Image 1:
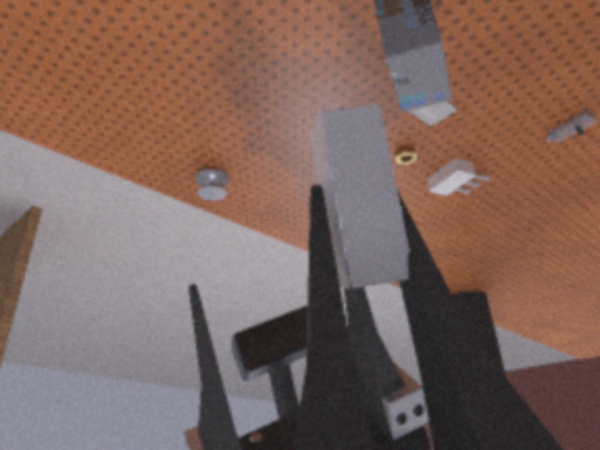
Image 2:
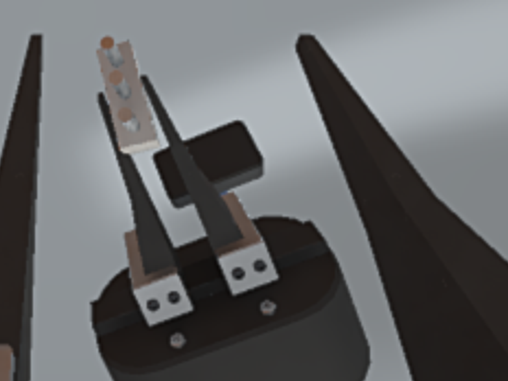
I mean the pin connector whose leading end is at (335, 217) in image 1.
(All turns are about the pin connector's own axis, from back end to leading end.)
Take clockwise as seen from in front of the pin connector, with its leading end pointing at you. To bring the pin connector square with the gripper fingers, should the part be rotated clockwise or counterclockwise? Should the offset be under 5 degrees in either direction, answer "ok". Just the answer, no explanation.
Counterclockwise

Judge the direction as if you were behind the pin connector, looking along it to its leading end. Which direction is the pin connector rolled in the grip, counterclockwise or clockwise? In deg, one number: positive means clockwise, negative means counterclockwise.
-8

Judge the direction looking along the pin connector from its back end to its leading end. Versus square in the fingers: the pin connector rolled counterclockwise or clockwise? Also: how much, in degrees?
Counterclockwise, 8 degrees
